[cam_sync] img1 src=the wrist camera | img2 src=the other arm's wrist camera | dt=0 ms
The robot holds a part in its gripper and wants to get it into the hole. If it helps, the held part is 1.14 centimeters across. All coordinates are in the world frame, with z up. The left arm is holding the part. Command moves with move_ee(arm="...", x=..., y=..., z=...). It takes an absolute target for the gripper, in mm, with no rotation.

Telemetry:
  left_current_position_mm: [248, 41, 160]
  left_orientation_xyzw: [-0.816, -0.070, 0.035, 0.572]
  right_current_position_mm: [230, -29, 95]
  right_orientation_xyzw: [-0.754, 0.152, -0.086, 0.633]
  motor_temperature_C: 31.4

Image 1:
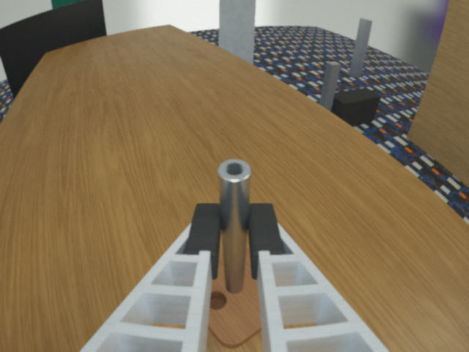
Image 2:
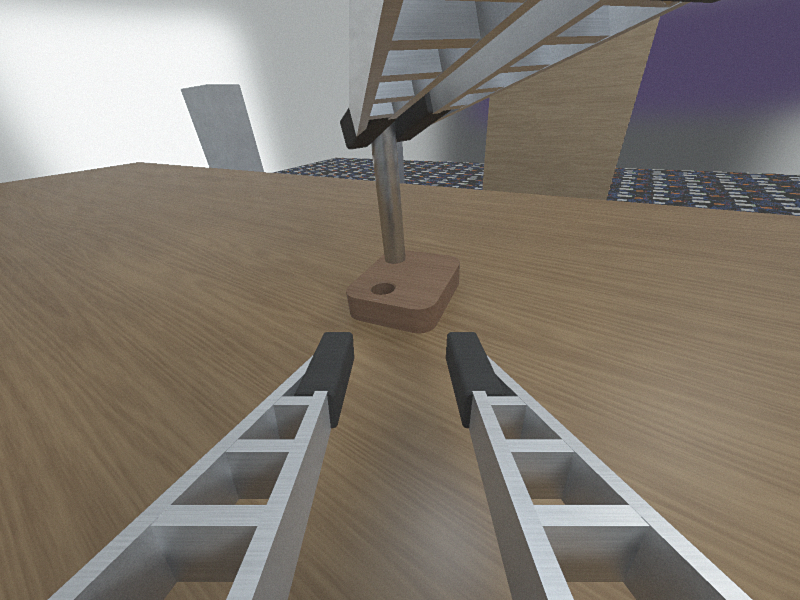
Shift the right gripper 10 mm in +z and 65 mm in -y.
move_ee(arm="right", x=230, y=-94, z=105)
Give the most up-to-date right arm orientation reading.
[-0.754, 0.152, -0.086, 0.633]
